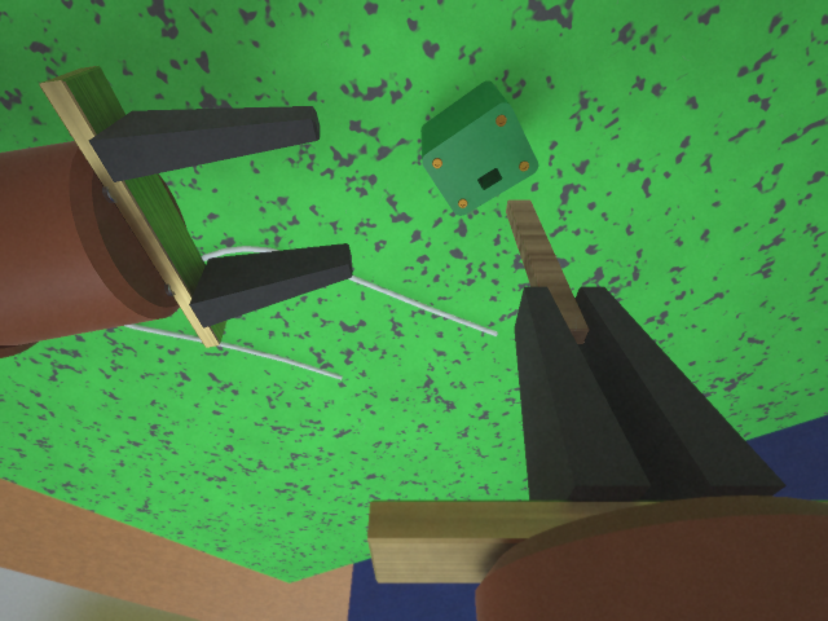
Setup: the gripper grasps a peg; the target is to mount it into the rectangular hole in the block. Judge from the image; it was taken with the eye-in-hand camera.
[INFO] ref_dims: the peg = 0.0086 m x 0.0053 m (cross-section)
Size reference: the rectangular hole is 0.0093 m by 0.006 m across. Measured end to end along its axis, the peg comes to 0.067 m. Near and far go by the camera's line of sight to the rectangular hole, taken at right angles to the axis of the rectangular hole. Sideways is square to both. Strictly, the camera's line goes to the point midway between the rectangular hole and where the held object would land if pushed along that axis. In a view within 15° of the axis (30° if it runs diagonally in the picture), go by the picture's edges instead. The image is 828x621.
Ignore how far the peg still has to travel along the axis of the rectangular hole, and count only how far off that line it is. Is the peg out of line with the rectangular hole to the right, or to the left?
right
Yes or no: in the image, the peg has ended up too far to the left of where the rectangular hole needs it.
No
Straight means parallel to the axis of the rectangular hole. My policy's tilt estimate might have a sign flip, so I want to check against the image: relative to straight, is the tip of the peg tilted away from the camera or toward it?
The tip is tilted toward the camera.
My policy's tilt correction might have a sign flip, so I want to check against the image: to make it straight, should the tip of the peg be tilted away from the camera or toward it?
The tip should be tilted away from the camera.
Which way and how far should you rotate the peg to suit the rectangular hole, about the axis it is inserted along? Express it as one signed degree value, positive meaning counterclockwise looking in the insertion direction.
+34°
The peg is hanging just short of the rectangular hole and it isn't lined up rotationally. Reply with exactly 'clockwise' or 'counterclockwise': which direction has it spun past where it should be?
clockwise
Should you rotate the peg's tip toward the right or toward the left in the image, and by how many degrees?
Toward the left, 2°
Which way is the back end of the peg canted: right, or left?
It's canted left.
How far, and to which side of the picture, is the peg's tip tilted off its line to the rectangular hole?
2° to the right
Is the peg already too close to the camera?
No
